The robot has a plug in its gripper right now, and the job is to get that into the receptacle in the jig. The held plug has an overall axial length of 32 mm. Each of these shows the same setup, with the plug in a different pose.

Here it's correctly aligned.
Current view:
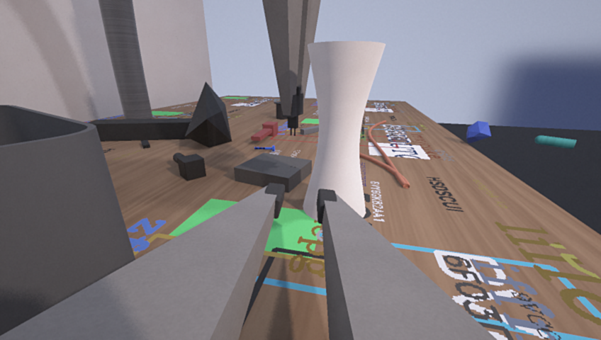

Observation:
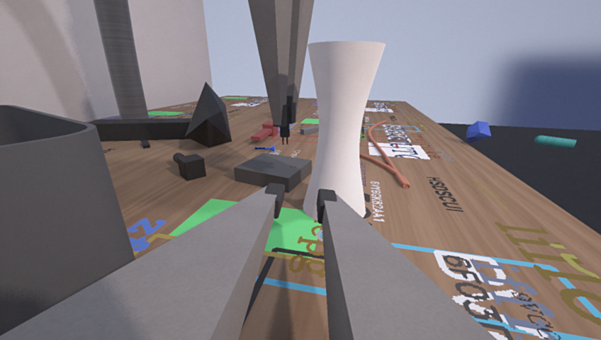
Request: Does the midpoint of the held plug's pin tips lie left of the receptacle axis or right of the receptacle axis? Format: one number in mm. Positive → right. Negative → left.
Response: -6

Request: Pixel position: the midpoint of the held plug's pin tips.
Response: (285, 144)

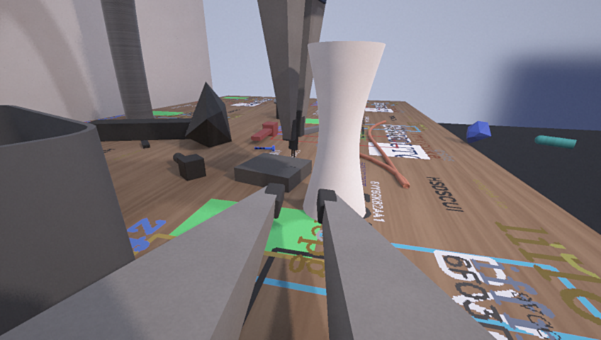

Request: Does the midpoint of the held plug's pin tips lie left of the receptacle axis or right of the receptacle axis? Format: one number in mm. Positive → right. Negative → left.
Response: 0

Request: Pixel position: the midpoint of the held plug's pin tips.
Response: (293, 156)

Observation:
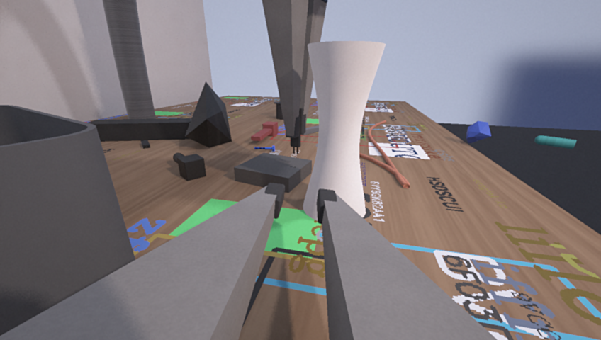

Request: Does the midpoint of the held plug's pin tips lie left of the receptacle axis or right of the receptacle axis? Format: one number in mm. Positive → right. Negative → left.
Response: 2

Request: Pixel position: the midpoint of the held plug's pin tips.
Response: (295, 153)

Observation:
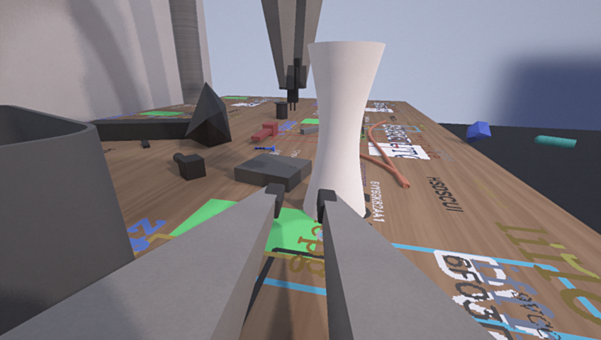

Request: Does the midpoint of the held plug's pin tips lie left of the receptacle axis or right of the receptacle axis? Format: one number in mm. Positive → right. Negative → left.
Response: 0

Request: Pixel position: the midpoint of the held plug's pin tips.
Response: (292, 110)

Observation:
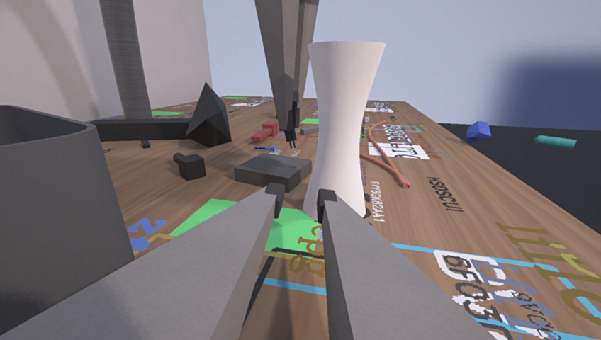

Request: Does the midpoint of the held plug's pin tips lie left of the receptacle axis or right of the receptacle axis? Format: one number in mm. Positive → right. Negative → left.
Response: 0

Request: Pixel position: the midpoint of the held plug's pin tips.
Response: (293, 148)
